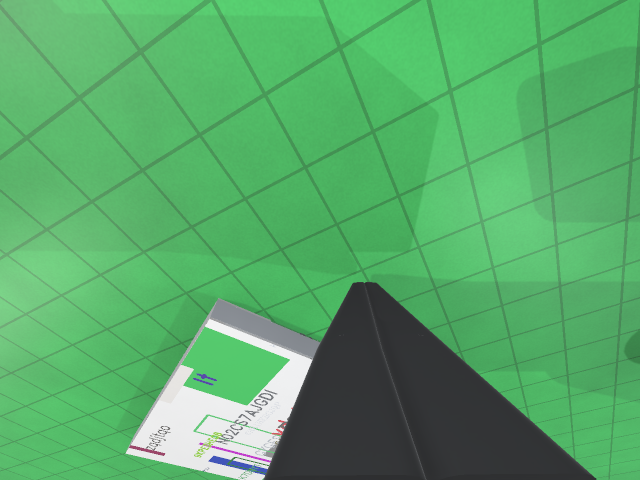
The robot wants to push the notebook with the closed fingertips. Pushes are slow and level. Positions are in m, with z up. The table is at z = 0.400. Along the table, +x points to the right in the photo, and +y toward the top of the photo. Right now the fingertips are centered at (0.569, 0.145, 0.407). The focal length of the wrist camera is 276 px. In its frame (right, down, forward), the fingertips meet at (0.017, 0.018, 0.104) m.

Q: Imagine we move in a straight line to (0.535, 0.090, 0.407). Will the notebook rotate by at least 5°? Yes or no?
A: No

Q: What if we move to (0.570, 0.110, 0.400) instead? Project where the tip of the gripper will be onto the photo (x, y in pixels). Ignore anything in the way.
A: (359, 334)
